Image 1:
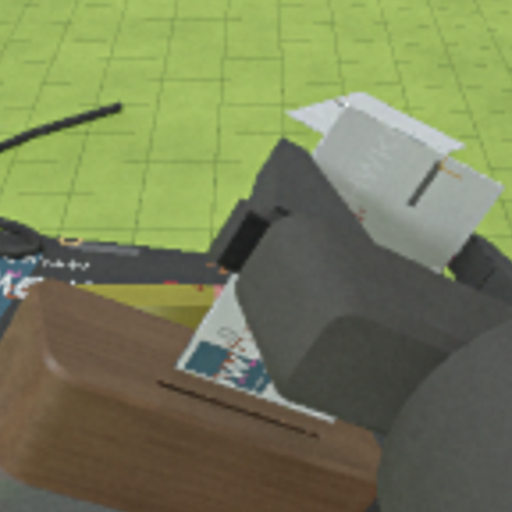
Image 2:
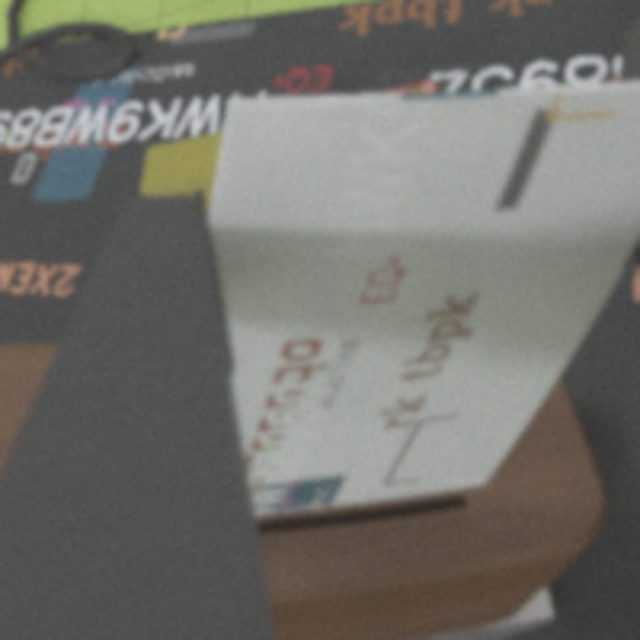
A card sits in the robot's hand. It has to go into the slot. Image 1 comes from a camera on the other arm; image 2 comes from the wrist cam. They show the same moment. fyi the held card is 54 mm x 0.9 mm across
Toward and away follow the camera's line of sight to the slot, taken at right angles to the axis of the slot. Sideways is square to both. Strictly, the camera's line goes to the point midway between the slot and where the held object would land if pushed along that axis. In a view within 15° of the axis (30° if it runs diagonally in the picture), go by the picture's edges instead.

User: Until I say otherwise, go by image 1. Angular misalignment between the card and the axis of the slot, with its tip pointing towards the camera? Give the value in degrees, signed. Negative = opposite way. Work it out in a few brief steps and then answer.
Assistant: If it were straight, the card would be seen about 65° from end-on
It's seen about 65° from end-on
Its back end leans 65 - 65 = 0°
Answer: 0

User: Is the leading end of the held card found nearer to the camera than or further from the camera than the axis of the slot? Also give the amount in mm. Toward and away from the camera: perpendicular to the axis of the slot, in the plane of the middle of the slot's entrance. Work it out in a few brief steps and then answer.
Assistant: Image 1: tip at (256, 395), slot at (242, 410)
Image 2: tip at (325, 504), slot at (310, 521)
Let g be the gap along the axis, d the offset away from image 1's camera, and s the offset to the right in image 1
s ≈ 0.9 mm
In image 1 it looks 5.8 mm out along the axis: 0.9 g + 0.44 d = 5.8
In image 2 it looks 3.4 mm out along the axis: 0.46 g + 0.89 d + 0.02 s = 3.4
Solving: g = 6.1 mm, d = 0.6 mm
Answer: 0.6 mm further
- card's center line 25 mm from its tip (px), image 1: (303, 327)
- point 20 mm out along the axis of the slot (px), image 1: (279, 357)
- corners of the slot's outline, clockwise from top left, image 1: (157, 379), (319, 434), (321, 439), (158, 384)
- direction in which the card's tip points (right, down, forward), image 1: [-0.54, 0.73, 0.43]
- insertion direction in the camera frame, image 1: [-0.54, 0.73, 0.43]
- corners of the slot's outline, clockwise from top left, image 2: (137, 528), (467, 493), (470, 505), (138, 542)
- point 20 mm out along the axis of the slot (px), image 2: (338, 464)
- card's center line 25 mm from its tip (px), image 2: (364, 425)
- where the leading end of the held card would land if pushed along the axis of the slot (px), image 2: (317, 520)
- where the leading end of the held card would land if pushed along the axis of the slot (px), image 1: (245, 411)

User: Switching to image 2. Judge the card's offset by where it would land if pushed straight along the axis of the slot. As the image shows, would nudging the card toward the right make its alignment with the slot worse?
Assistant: Yes

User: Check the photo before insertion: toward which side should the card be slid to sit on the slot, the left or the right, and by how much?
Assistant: The left, 0.9 mm
